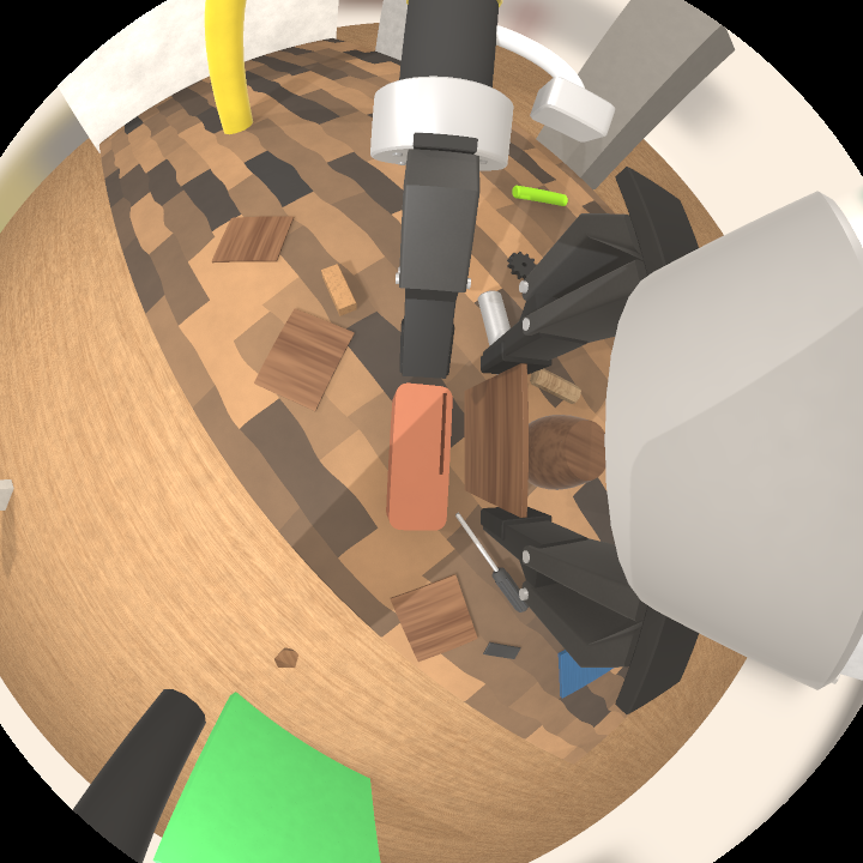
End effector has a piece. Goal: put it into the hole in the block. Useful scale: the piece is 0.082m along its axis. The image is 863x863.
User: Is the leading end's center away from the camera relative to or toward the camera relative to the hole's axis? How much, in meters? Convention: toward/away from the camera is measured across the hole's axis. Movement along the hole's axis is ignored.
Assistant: 0.0013 m away
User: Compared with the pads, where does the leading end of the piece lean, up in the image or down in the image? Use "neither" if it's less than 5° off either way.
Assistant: neither
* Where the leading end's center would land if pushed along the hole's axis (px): (448, 444)
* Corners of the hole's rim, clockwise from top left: (443, 392), (446, 393), (443, 474), (439, 474)
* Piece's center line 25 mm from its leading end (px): (479, 440)
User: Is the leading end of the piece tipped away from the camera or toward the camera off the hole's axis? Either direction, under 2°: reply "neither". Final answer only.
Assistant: neither
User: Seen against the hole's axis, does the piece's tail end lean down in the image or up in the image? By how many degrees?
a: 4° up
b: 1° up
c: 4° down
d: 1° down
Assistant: c
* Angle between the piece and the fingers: 0°
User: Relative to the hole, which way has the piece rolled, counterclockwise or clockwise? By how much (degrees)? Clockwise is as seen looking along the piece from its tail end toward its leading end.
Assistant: 4° counterclockwise
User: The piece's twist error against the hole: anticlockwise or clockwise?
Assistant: The twist error is anticlockwise.
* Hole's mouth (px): (443, 433)
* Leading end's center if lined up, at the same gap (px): (460, 426)
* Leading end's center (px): (466, 440)
